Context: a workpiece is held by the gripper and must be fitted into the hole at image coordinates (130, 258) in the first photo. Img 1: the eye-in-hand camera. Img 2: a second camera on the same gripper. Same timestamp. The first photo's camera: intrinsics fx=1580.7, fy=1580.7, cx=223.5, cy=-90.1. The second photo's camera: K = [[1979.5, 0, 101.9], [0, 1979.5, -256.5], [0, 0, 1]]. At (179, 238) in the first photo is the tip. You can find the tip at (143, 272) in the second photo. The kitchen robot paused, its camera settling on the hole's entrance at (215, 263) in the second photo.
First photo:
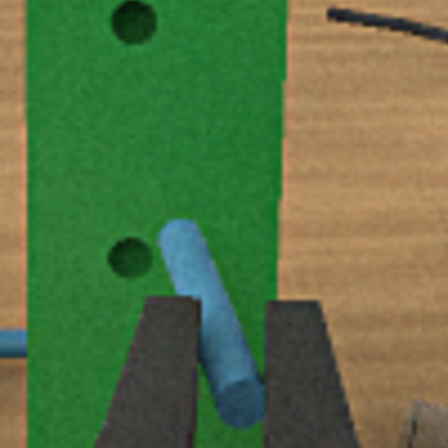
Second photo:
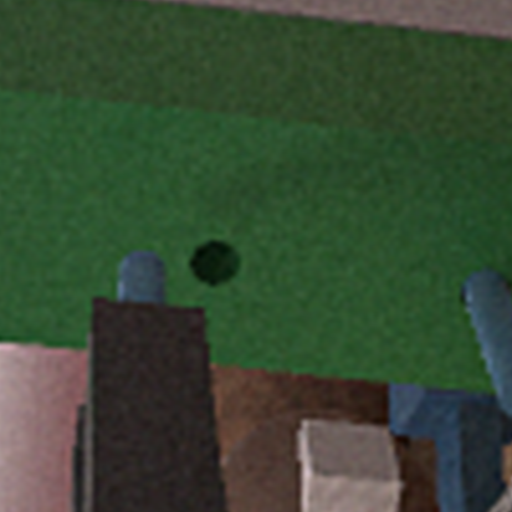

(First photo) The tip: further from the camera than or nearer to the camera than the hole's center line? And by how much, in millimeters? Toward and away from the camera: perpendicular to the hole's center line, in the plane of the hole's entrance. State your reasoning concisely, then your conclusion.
The first photo: tip at (179, 238), hole at (130, 258)
The second photo: tip at (143, 272), hole at (215, 263)
Let g be the gap along the axis, d the offset away from the first photo's camera, and s the offset to the right in the first photo
s ≈ 5.4 mm
In the first photo it looks -2.2 mm out along the axis: 0.45 g + 0.89 d - 0.03 s = -2.2
In the second photo it looks -7.1 mm across the axis (right is positive): 0.98 d + 0.22 s = -7.1
Solving: g = 12.2 mm, d = -8.5 mm
Answer: nearer, 8.5 mm
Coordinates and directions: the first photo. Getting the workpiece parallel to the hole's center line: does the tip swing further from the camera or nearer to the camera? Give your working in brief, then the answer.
Tip at (179, 238)
30 mm back along its center line: (231, 372)
If it were straight, that would be at (183, 390)
The difference has a component of 15.7 px nearer to the camera
At about 10.09 px/mm, that's 15.7 / 10.09 = 1.6 mm
Its tail end leans asin(1.6 / 30) = 3° that way, so its tip points further from the camera
Answer: nearer
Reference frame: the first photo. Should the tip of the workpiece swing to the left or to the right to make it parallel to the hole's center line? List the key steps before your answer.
Tip at (179, 238)
30 mm back along its center line: (231, 372)
If it were straight, that would be at (183, 390)
The difference has a component of 47.6 px to the right
At about 11.27 px/mm, that's 47.6 / 11.27 = 4.2 mm
Its tail end leans asin(4.2 / 30) = 8° that way, so its tip points to the left
Answer: right
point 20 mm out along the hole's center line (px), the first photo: (127, 347)
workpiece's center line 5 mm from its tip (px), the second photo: (142, 293)
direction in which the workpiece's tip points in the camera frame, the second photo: [0.03, -0.14, 0.99]
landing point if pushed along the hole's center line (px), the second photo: (140, 209)
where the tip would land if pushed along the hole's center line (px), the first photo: (178, 190)
